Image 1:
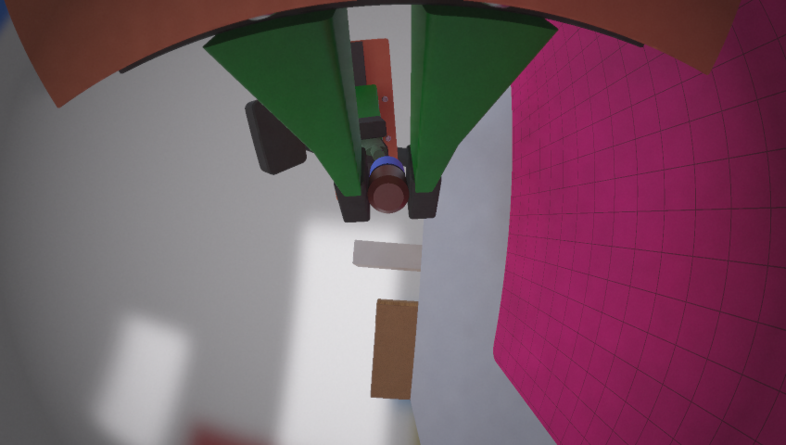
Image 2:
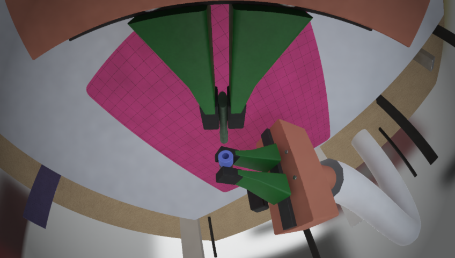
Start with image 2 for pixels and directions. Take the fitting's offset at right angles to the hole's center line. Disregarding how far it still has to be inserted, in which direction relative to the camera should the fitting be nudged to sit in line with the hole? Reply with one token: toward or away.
away
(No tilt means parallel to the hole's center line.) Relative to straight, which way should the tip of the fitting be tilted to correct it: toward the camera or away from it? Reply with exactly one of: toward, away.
toward
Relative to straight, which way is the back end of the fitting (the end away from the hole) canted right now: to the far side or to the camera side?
Camera side
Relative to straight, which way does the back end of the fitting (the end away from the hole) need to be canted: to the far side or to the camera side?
Far side
